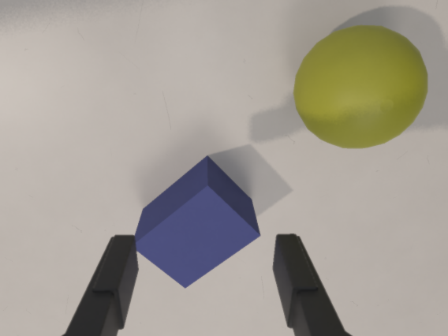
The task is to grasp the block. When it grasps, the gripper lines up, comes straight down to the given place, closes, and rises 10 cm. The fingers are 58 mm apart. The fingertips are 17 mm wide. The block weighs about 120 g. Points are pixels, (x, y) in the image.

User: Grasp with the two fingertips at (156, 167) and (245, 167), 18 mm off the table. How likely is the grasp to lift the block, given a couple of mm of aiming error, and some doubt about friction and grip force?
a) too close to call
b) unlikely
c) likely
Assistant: b
